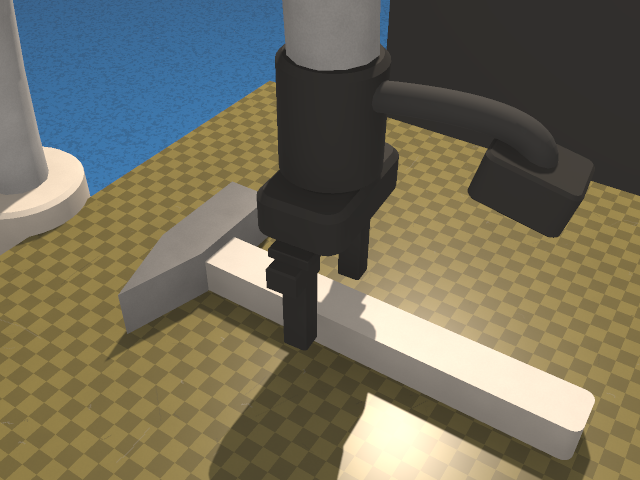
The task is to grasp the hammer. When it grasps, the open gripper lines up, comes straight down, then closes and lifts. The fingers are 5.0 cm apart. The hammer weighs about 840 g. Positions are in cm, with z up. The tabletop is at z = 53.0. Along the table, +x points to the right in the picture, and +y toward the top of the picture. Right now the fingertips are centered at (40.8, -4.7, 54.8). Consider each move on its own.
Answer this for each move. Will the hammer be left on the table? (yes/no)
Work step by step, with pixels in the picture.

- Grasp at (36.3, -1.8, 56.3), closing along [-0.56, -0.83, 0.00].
Open fingertips: (224, 274) and (276, 229)
Their height above the table: 3.3 cm
Way in: clear.
Between the pads: nothing. They close 0.9 cm short of it.
Answer: yes

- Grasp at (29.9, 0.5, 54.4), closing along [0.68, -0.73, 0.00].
Open fingertips: (134, 231) and (178, 269)
Their height above the table: 1.4 cm
Way in: a finger hits the hammer at (167, 253).
Answer: yes
